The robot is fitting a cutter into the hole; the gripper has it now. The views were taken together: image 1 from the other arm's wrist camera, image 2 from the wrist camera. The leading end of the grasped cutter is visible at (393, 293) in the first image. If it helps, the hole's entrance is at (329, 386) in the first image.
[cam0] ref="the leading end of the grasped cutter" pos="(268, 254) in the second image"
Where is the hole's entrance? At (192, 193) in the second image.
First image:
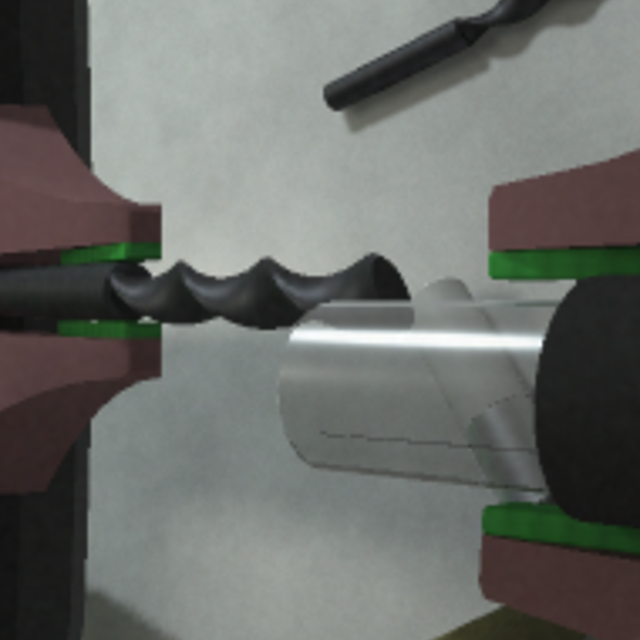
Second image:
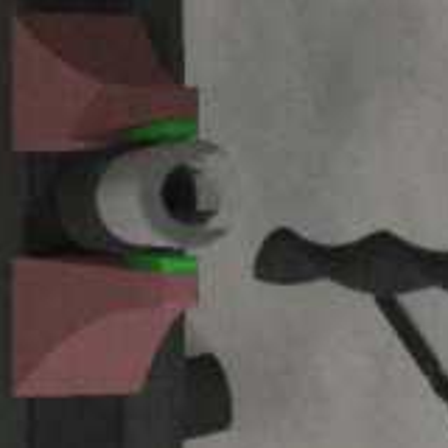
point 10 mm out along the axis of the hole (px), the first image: (233, 381)
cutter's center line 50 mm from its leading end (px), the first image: (121, 292)
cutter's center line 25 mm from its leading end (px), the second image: (421, 264)
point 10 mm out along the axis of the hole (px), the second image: (220, 190)
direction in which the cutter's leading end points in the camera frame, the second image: [-0.37, 0.00, 0.93]
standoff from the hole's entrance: 0.7 mm
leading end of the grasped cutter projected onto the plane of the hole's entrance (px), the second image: (266, 254)
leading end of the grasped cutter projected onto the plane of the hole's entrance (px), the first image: (400, 293)

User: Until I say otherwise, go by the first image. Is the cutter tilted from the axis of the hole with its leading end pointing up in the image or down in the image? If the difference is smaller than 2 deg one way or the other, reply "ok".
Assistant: ok

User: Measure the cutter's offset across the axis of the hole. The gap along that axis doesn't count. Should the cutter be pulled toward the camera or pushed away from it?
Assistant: pulled

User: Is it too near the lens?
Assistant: No

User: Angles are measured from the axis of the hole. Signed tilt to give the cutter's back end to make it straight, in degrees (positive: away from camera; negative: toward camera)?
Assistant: -16°

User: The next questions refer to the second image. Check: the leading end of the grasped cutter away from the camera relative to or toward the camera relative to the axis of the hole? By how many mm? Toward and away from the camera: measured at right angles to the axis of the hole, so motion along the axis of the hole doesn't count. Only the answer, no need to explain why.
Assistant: away, 8.9 mm

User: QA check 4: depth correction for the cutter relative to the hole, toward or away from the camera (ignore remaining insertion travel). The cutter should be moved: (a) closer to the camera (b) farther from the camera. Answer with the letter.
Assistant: a

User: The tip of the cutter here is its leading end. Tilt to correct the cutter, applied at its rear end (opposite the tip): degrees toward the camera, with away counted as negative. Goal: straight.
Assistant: 16°

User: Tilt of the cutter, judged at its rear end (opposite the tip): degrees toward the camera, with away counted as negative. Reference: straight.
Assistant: -16°

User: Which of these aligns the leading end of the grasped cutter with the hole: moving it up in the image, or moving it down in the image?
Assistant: up

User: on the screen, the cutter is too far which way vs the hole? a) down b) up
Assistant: a
